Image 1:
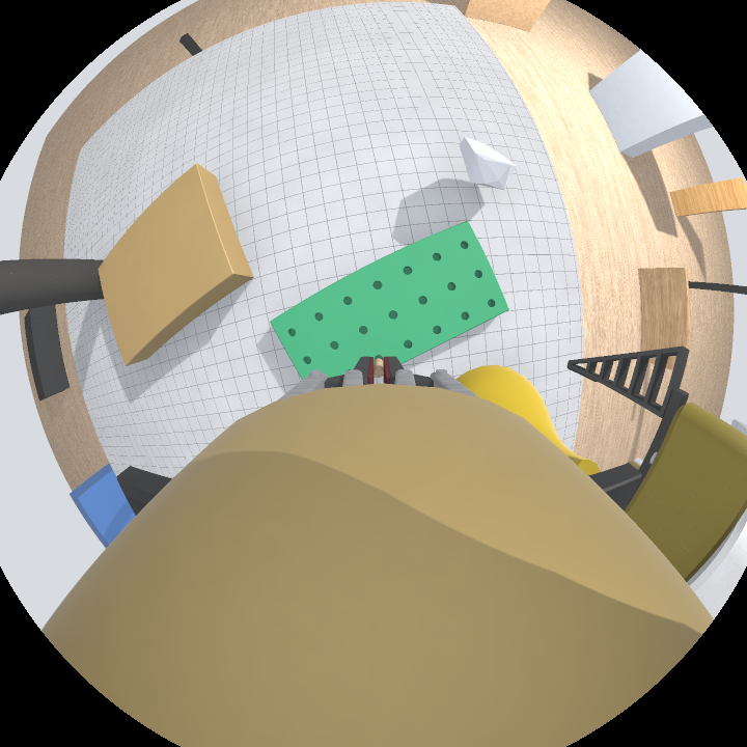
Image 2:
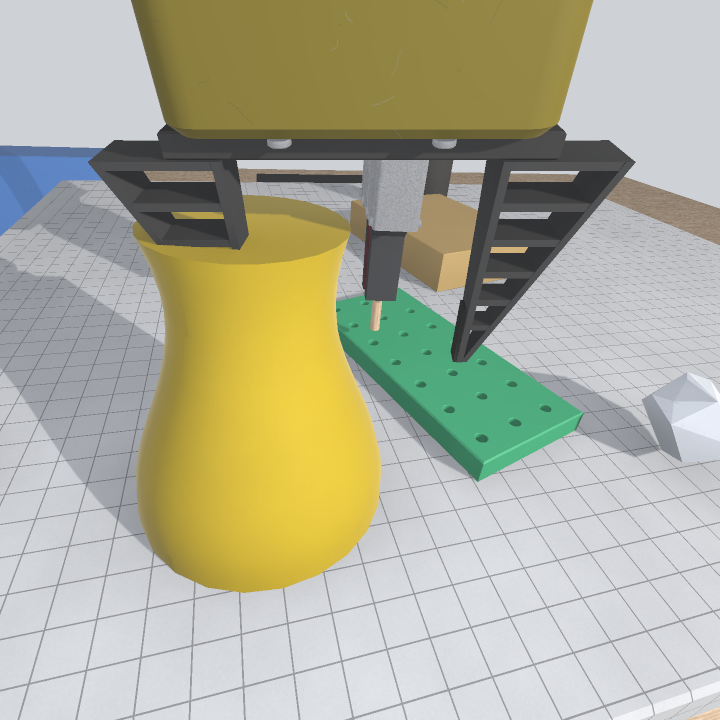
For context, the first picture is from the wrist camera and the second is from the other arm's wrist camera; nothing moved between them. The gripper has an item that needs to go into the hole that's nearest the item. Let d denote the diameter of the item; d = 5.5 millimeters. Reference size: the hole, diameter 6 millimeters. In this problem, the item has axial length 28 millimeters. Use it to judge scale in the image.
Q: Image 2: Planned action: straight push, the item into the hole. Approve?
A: Yes. It's lined up and straight, so push it straight in.

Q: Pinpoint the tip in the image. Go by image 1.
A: (378, 362)

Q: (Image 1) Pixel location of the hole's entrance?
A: (378, 359)

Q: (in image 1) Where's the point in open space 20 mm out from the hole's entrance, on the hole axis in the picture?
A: (378, 365)

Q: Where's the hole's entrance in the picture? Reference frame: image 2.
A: (373, 342)

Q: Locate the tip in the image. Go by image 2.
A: (374, 328)

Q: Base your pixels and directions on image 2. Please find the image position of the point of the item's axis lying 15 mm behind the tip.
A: (376, 305)

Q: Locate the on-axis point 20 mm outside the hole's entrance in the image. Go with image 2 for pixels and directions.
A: (376, 313)

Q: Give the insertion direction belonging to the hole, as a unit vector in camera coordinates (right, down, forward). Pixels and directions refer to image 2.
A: [-0.07, 0.82, 0.57]

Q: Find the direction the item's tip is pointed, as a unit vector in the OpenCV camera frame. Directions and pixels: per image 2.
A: [-0.07, 0.82, 0.57]

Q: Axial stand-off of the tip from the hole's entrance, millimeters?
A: 10 mm

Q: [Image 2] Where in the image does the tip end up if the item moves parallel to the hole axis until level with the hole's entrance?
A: (373, 342)

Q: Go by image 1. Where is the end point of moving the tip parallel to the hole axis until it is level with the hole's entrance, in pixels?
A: (378, 359)

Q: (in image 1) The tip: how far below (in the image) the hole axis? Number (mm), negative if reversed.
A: 0
